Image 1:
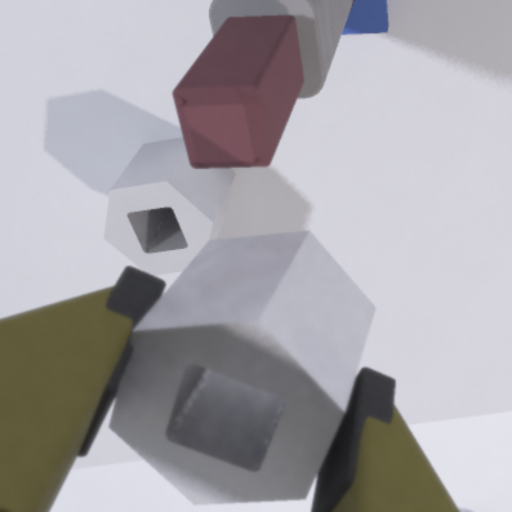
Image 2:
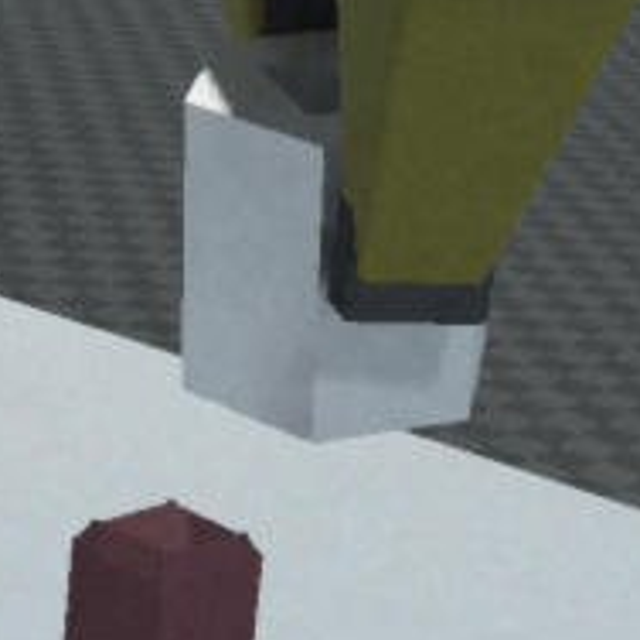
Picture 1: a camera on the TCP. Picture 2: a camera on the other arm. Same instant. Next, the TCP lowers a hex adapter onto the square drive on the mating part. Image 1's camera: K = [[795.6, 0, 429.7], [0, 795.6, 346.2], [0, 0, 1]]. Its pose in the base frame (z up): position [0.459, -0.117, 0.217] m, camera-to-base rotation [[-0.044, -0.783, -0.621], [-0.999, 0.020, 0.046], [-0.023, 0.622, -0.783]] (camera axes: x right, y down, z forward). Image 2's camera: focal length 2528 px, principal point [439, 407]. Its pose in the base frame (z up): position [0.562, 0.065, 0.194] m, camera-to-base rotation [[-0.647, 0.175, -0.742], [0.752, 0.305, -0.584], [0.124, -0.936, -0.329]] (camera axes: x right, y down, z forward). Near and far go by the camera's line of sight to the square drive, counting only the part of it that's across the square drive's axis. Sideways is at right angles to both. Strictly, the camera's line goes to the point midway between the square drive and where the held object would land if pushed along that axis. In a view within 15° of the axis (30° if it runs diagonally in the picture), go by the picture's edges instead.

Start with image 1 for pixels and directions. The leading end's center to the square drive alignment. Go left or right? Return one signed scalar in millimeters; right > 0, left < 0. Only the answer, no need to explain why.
-18.0

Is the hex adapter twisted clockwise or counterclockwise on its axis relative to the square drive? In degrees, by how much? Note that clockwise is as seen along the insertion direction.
clockwise, 25°

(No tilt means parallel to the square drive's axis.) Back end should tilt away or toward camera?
away

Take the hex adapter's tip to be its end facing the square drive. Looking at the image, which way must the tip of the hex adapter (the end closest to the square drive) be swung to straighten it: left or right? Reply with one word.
left

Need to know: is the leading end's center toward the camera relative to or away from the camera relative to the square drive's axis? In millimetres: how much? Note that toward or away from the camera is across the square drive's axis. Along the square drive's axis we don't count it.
away, 20.9 mm
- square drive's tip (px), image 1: [219, 134]
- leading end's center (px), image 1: [279, 314]
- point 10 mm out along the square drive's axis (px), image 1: [203, 164]
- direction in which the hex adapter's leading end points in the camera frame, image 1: [0.08, -0.49, 0.87]
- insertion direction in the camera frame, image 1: [0.02, -0.62, 0.78]
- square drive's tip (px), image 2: [169, 526]
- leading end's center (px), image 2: [336, 368]
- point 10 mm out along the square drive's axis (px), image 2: [180, 421]
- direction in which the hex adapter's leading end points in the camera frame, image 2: [-0.06, 0.88, 0.47]
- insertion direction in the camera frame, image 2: [-0.12, 0.94, 0.33]
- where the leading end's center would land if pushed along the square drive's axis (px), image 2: [327, 449]
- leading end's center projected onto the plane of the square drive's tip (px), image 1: [288, 285]

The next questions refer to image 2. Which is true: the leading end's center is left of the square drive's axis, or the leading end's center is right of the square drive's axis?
right
